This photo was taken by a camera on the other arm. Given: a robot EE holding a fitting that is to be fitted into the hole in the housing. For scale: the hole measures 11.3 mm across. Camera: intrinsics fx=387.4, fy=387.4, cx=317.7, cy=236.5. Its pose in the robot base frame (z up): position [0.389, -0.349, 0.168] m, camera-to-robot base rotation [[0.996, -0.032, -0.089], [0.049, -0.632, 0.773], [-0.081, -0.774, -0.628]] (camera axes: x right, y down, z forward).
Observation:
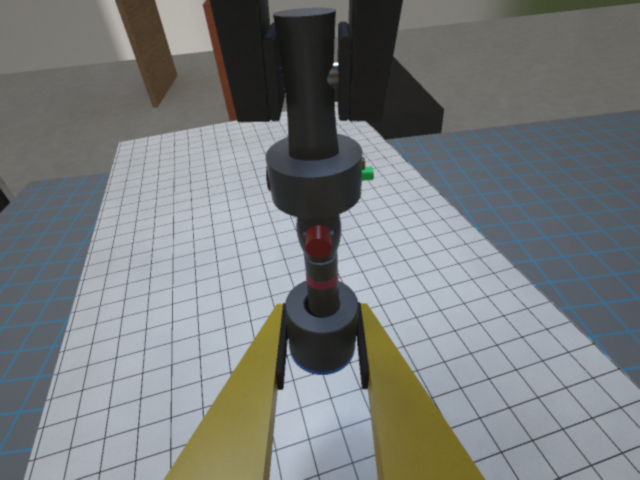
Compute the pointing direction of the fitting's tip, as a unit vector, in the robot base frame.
[-0.03, 0.01, -1.00]
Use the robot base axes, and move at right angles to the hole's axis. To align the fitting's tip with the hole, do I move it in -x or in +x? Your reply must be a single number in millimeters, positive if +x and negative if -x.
-1
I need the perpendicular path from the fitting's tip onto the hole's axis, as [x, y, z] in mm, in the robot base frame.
[-0.9, 1.5, 0.1]
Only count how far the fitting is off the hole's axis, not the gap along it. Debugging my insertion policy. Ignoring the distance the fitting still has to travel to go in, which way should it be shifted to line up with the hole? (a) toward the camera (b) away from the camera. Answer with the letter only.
b
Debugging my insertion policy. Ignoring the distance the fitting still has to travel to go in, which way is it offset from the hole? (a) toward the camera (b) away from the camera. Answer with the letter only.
a
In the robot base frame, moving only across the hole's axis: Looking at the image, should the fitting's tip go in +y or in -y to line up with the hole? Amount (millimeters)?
+y, 1 mm
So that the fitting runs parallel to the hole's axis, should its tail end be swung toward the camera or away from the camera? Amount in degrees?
toward, 0.1°
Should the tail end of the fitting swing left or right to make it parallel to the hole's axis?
right
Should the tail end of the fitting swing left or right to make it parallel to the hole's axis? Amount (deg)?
right, 2.4°
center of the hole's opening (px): (321, 303)
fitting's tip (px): (324, 305)
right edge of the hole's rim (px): (338, 303)
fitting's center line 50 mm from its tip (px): (315, 172)
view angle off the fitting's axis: 40.5°
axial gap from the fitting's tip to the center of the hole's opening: 0 mm
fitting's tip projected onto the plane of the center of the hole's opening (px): (324, 306)
